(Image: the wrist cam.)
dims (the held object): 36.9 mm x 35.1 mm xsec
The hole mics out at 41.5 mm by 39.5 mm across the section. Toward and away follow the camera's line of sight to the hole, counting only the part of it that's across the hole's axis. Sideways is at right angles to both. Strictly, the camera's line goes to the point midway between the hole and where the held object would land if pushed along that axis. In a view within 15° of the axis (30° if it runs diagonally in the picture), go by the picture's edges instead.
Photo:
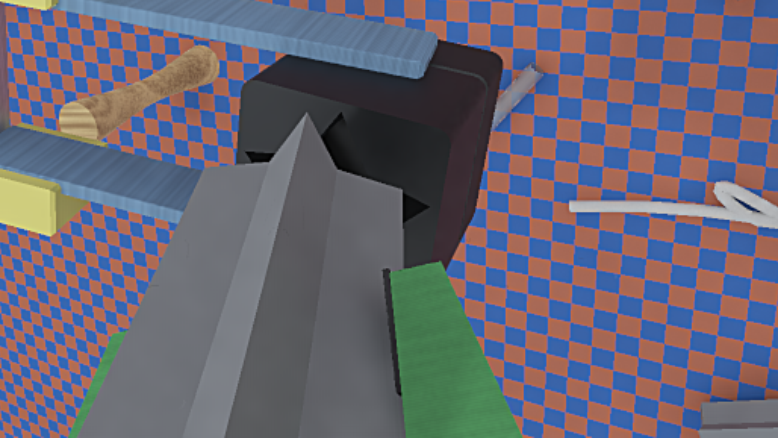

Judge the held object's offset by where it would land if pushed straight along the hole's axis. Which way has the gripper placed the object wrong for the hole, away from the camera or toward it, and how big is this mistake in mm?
Toward the camera, 7.3 mm.

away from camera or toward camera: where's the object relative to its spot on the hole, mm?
toward camera, 7.3 mm

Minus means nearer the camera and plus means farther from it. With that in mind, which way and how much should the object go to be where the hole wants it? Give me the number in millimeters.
+7.3 mm

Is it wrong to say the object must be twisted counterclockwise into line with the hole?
Yes

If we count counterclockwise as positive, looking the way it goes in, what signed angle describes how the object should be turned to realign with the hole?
-2°

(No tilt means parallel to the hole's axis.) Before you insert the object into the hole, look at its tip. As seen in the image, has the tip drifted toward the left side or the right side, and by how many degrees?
The left side, 15 degrees
